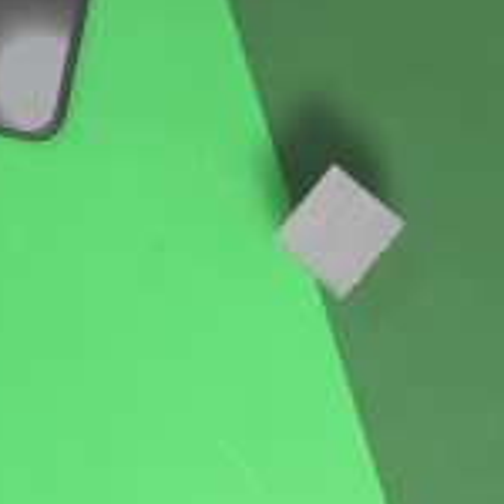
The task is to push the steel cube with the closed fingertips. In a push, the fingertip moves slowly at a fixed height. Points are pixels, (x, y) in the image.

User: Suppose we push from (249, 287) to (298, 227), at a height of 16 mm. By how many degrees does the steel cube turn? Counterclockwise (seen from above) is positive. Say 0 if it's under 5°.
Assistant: -33
